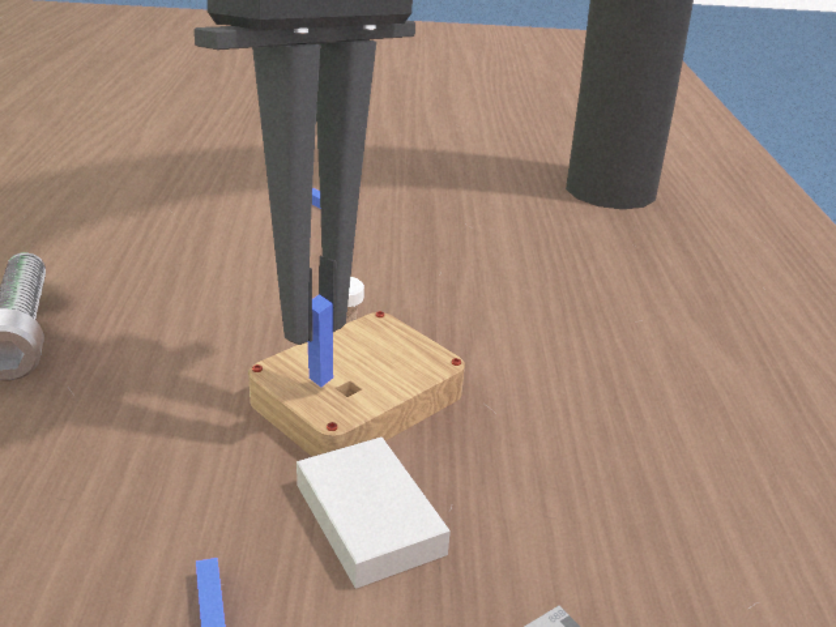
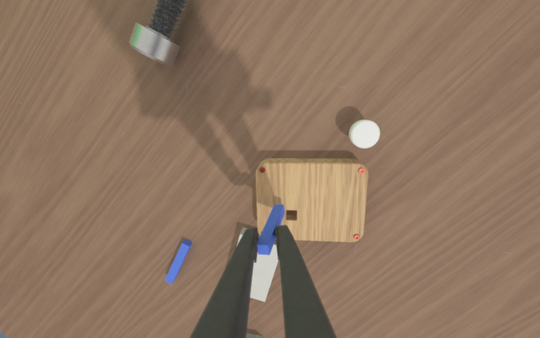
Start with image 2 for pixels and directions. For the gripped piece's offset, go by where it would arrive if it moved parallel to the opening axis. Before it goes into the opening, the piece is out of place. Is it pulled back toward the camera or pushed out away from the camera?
Pulled back

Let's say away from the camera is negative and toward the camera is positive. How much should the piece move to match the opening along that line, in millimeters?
-7.0 mm

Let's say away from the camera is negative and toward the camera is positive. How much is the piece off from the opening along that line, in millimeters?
+7.0 mm

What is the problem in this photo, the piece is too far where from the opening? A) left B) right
A

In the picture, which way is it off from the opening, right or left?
left

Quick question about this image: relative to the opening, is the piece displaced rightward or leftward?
It's displaced leftward.

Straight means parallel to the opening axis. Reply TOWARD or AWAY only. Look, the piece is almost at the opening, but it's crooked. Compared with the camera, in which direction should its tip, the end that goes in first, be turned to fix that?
AWAY

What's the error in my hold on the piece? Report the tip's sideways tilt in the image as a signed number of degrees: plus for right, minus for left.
8°

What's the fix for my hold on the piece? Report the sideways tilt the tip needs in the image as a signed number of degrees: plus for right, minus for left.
-8°

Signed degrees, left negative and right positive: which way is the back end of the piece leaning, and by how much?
-8°
